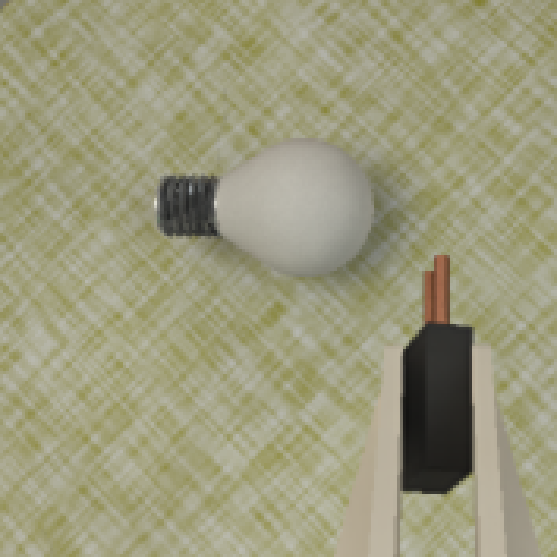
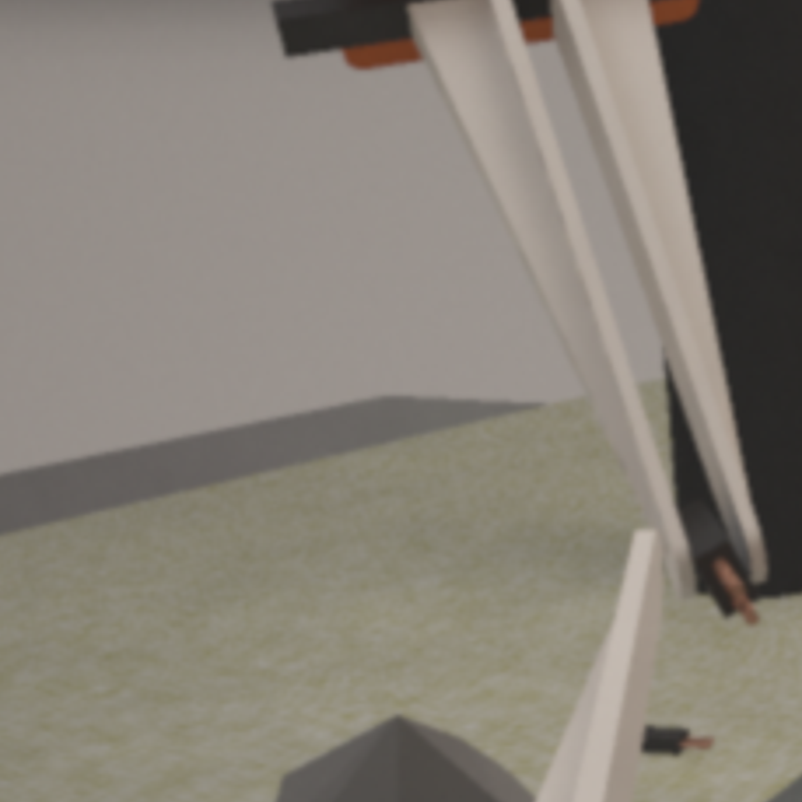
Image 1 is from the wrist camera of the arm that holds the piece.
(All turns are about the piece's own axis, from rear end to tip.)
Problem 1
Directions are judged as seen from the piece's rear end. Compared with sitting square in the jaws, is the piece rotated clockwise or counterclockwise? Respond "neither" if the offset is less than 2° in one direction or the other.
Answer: Clockwise
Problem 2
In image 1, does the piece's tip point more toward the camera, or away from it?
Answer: Away
